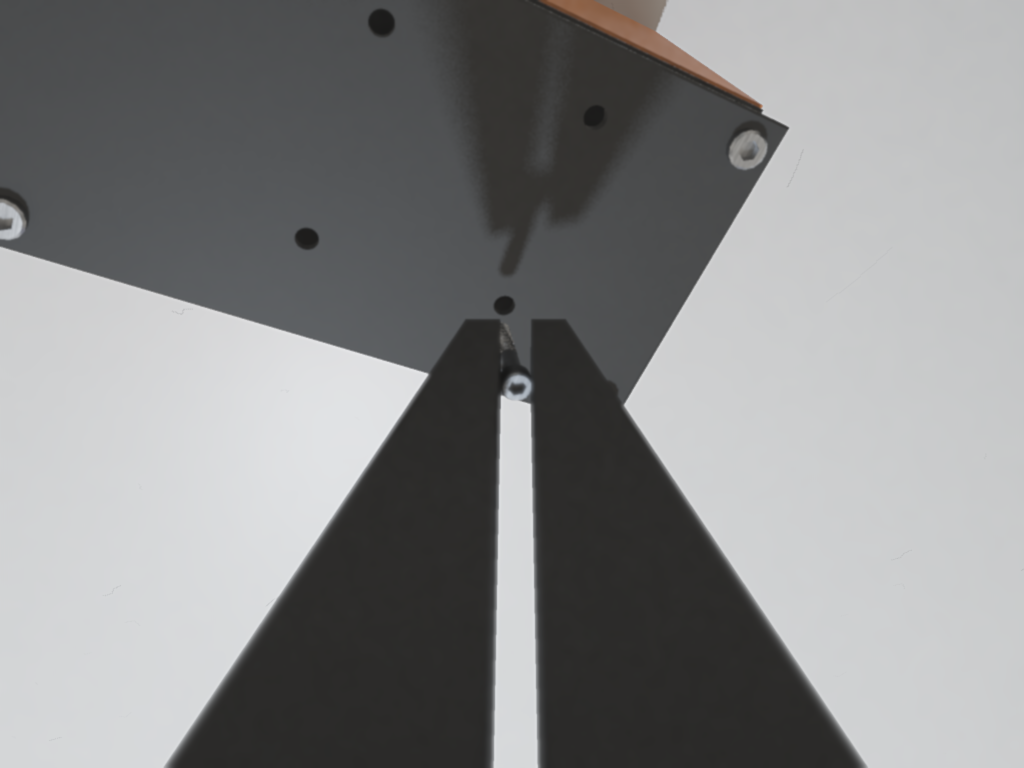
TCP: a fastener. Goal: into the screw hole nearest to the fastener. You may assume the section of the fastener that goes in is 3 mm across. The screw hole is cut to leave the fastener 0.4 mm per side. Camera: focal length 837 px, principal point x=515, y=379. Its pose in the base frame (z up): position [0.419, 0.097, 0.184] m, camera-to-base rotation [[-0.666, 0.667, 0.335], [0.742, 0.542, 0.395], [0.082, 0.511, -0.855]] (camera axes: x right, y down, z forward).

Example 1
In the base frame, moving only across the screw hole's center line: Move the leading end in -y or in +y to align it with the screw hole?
+y
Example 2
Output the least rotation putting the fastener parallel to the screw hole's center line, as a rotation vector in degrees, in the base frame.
[-2, 1, 0]
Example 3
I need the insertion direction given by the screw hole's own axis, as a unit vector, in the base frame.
[0.02, -0.08, -1.00]
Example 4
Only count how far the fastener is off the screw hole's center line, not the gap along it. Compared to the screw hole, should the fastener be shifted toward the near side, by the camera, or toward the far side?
Toward the far side, 0.7 mm.
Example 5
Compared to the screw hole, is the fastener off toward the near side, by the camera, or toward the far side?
Toward the near side, 0.7 mm.
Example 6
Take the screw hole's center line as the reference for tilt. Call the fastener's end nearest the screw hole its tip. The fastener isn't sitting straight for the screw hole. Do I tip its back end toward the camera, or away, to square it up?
Away
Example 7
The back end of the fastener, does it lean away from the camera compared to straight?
No
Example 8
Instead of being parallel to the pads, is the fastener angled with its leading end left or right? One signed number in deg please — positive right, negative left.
-9
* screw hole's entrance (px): x=504, y=305
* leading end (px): x=500, y=330
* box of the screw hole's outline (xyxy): [493, 295, 515, 315]
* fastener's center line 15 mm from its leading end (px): x=514, y=376
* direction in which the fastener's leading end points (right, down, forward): [-0.15, -0.50, 0.85]
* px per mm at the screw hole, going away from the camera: 5.2
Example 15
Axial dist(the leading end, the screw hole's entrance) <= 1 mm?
no
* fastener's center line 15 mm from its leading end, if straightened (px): x=514, y=380
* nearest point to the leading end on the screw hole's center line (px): x=512, y=330
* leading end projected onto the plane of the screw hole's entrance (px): x=493, y=305
